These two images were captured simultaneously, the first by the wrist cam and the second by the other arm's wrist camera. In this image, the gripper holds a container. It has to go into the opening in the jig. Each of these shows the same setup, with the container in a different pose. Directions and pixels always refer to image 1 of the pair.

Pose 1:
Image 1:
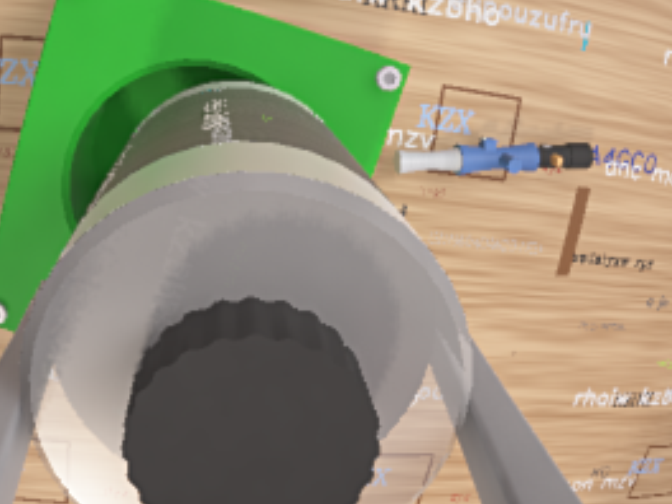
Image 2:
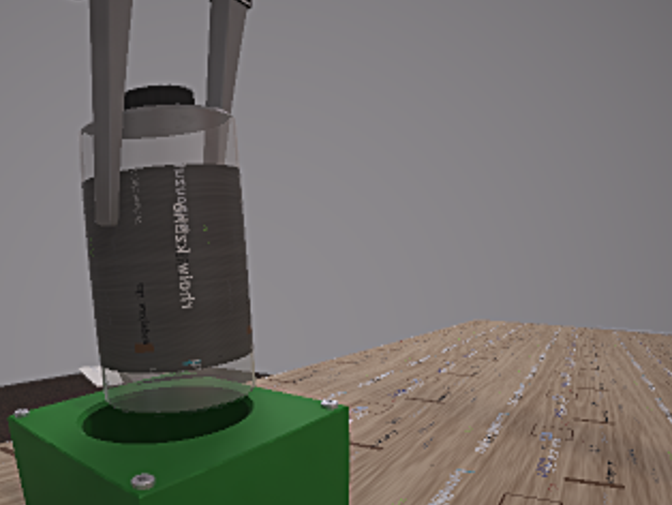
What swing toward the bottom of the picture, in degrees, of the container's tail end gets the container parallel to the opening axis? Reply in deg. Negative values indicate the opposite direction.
0
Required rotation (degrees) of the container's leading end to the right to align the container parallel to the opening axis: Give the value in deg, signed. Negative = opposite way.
0
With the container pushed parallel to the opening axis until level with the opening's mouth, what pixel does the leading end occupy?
(232, 193)
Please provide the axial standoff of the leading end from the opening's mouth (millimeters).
4.7 mm

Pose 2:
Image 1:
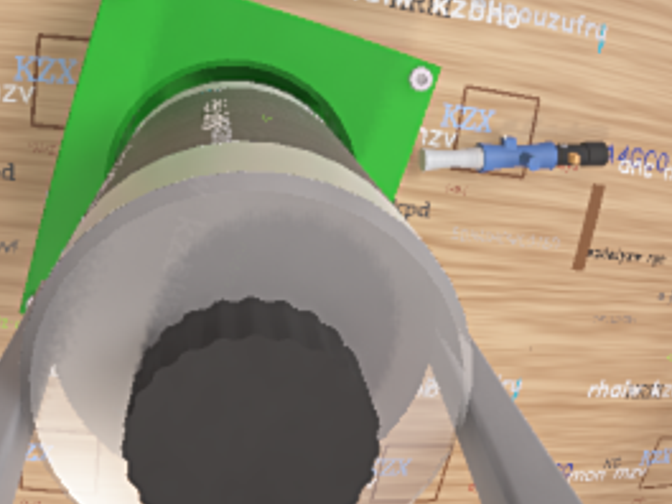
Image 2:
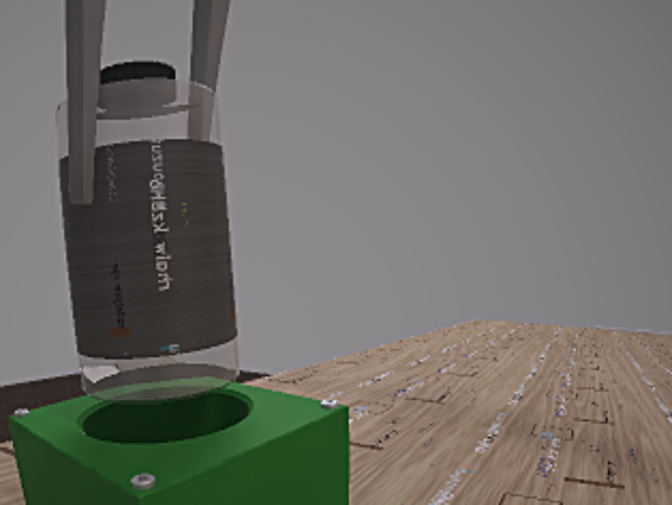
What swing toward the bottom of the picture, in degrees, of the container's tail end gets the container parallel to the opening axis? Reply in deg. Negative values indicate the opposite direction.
0
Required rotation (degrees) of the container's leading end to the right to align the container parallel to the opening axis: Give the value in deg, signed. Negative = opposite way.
0
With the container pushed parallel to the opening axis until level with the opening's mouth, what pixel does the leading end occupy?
(231, 187)
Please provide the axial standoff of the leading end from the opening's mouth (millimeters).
12.7 mm

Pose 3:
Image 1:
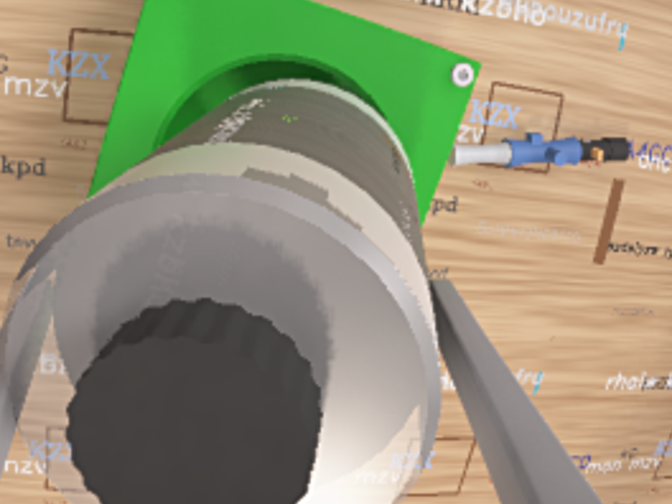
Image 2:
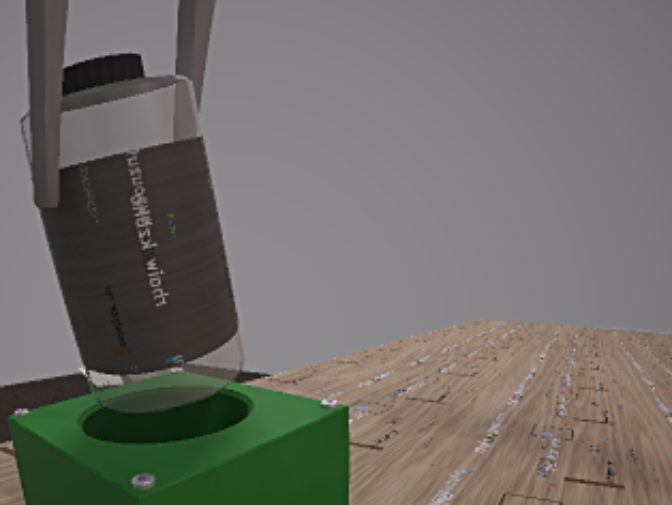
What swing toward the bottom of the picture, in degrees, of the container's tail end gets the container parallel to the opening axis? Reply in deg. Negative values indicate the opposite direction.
-1
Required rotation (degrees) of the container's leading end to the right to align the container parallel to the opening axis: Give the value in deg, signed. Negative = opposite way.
-13
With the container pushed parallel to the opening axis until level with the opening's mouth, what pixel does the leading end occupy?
(289, 184)
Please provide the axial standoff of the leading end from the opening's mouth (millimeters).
14.3 mm

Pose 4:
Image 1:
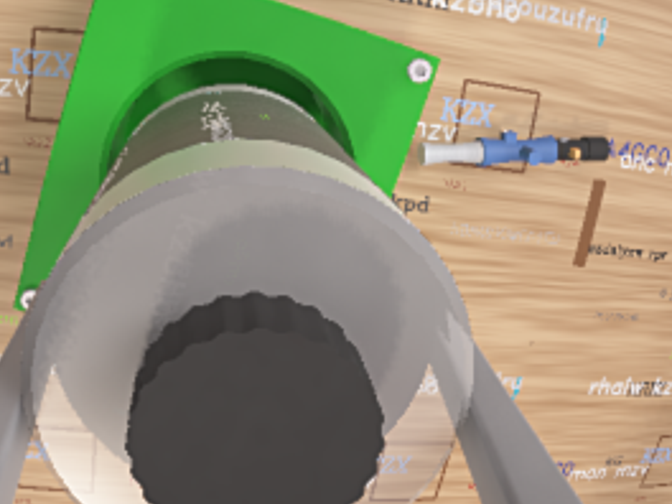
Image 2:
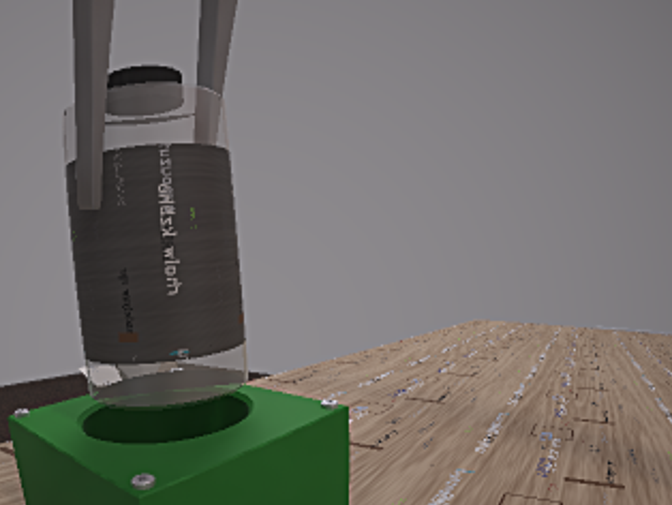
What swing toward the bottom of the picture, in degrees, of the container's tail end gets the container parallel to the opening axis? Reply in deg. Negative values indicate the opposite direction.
1
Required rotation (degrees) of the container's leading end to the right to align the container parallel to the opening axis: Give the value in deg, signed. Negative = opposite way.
1
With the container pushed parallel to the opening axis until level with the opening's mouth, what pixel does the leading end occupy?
(228, 192)
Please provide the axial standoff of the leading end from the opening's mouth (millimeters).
10.4 mm

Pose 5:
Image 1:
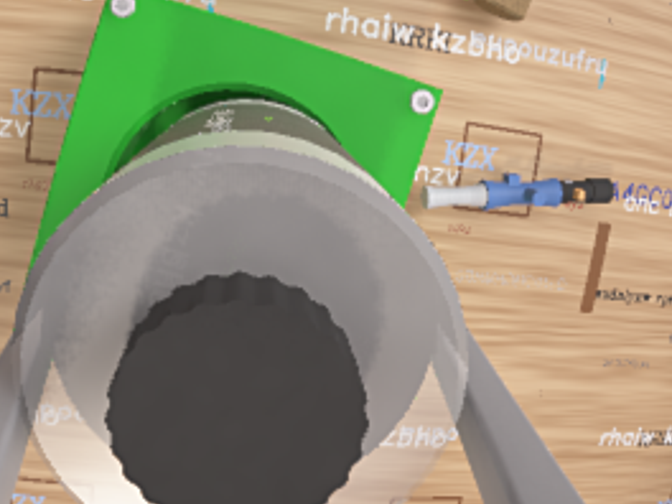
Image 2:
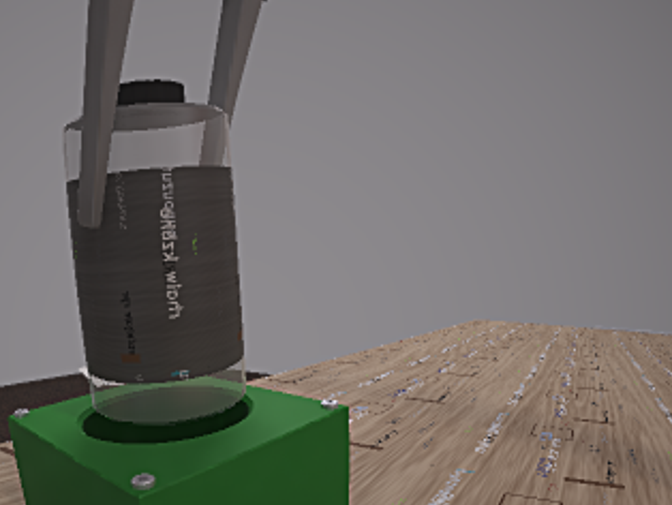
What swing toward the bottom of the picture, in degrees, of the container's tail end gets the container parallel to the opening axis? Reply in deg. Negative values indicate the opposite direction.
-2
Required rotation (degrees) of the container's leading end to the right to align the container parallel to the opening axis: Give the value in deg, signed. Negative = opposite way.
-3
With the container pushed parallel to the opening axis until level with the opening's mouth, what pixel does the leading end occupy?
(245, 213)
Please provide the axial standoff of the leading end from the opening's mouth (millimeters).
4.6 mm
